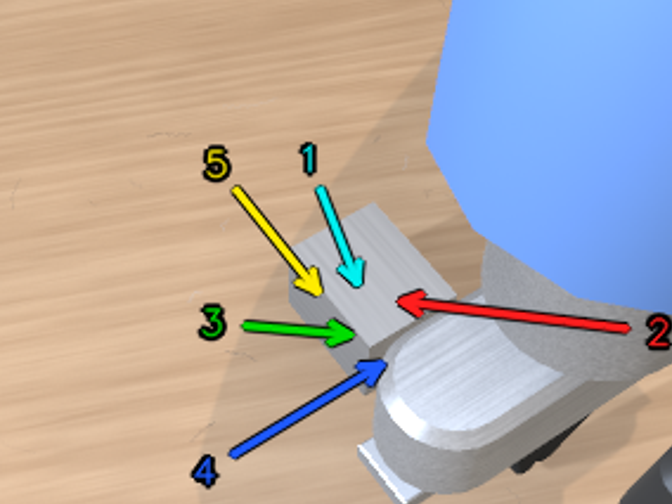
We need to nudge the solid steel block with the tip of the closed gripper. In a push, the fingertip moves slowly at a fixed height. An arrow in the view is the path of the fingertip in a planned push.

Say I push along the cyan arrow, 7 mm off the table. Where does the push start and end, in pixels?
From (320, 189) to (357, 282)

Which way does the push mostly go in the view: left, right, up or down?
down

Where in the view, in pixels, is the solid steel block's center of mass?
(369, 298)

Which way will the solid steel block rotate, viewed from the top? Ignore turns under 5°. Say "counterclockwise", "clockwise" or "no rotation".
no rotation
